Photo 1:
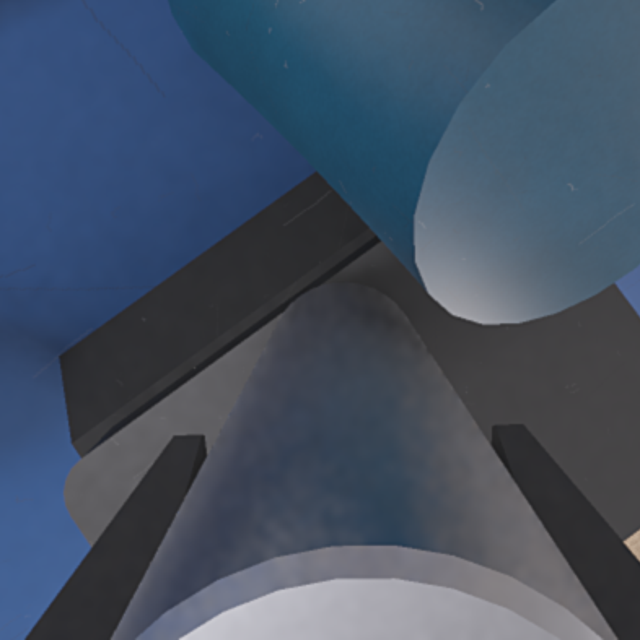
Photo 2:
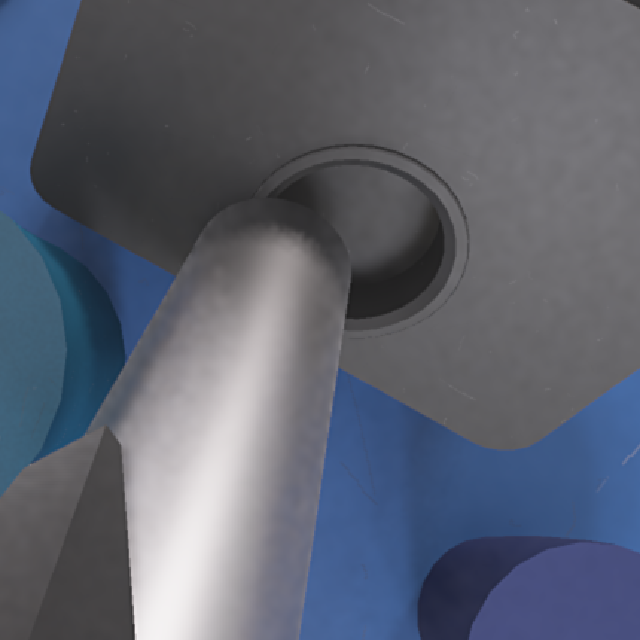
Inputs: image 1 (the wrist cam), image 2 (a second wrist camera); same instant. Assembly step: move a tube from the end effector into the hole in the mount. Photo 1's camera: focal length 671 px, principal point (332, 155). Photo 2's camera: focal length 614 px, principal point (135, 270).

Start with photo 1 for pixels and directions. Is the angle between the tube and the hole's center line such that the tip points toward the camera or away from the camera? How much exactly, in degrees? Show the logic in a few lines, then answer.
Tip at (343, 357)
50 mm back along its center line: (346, 426)
If it were straight, that would be at (345, 432)
The difference has a component of 6.4 px toward the camera
At about 6.4 px/mm, that's 6.4 / 6.4 = 1.0 mm
Its rear end leans asin(1.0 / 50) = 1° that way, so its tip points away from the camera
=> away, 1°
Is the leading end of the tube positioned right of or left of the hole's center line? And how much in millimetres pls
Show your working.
Tip at (343, 357), hole at (335, 431)
Gap along the axis ≈ 0.5 mm
Pushed straight in, it lands at (343, 357)
Its miss has a component of 8.5 px right
Scale that way ≈ 4.28 px/mm
Offset = 8.5 / 4.28 = 2.0 mm
=> right, 2.0 mm
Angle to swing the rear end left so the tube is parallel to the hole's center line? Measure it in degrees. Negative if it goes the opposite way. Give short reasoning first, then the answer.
Tip at (343, 357)
50 mm back along its center line: (346, 426)
If it were straight, that would be at (345, 432)
The difference has a component of 1.4 px right
At about 6.27 px/mm, that's 1.4 / 6.27 = 0.2 mm
Its rear end leans asin(0.2 / 50) = 0° that way
=> 0
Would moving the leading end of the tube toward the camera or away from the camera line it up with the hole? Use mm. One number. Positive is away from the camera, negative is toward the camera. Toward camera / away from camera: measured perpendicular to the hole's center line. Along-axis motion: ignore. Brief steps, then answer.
Photo 1: tip at (343, 357), hole at (335, 431)
Photo 2: tip at (270, 268), hole at (347, 251)
Let g be the gap along the axis, d the offset away from photo 1's camera, and s the offset to the right in photo 1
s ≈ 2.0 mm
In photo 1 it looks -16.0 mm out along the axis: 0.32 g + 0.95 d - 0.02 s = -16.0
In photo 2 it looks 5.5 mm out along the axis: 0.48 g - 0.4 d - 0.78 s = 5.5
Solving: g = 0.6 mm, d = -17.0 mm
=> 17.0
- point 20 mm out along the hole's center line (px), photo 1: (334, 465)
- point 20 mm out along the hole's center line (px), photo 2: (340, 302)
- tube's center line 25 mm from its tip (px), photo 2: (247, 332)
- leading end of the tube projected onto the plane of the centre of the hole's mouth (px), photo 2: (270, 267)
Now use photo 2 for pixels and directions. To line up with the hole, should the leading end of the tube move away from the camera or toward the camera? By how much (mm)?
toward, 7.8 mm
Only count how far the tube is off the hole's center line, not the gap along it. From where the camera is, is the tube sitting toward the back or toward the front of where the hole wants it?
back
